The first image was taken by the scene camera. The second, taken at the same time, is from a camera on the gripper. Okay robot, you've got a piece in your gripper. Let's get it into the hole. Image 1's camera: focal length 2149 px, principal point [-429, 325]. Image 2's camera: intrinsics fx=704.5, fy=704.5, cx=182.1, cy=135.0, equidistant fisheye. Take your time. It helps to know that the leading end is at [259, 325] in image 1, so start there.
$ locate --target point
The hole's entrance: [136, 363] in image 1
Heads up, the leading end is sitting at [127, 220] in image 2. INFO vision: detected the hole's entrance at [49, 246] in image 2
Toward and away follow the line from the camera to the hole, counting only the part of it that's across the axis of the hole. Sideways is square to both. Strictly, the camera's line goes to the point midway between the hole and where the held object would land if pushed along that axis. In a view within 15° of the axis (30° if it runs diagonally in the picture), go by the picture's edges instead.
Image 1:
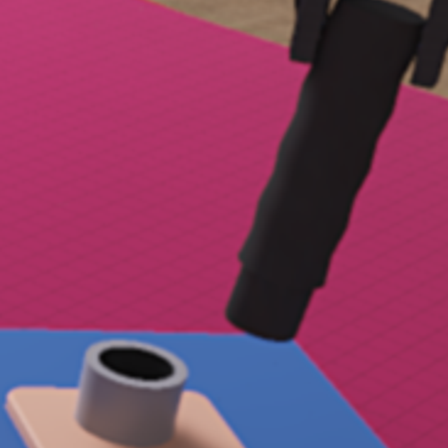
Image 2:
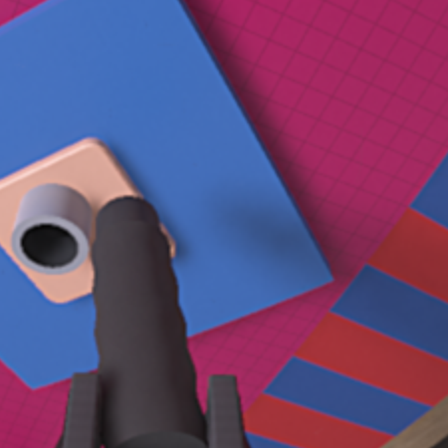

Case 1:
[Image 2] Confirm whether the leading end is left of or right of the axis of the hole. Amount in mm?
right, 20.2 mm

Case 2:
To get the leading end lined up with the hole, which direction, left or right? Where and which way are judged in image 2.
left

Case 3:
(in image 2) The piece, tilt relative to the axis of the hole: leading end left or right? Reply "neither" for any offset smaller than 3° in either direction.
left

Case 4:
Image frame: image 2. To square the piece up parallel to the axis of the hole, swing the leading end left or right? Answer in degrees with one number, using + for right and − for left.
+6

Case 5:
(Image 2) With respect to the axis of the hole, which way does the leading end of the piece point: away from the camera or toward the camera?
away

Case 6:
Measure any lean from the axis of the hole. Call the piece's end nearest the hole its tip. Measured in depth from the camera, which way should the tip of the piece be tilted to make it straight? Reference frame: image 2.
Toward the camera

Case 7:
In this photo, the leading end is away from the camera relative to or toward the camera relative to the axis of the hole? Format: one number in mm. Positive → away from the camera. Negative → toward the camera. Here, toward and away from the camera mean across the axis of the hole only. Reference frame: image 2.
-20.4

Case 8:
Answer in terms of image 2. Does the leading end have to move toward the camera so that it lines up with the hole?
no

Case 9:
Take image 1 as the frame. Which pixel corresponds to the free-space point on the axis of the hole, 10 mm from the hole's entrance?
[145, 324]

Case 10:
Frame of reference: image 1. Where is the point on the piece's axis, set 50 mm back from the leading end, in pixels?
[337, 123]

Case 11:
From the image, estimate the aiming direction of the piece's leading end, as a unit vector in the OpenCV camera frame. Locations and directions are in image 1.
[-0.20, 0.88, 0.43]

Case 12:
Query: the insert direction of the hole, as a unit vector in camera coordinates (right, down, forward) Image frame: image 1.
[-0.08, 0.89, 0.45]

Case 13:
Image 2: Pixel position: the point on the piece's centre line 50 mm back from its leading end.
[144, 358]

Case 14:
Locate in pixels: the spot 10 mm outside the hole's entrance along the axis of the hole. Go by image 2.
[44, 269]

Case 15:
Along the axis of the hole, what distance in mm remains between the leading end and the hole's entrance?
8.6 mm

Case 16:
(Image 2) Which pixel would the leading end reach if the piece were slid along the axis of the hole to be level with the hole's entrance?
[128, 201]

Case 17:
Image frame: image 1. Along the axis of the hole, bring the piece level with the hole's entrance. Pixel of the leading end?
[251, 359]

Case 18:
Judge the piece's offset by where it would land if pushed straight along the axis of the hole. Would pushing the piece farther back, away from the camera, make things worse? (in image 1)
Yes

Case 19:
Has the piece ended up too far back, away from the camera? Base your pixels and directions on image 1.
Yes
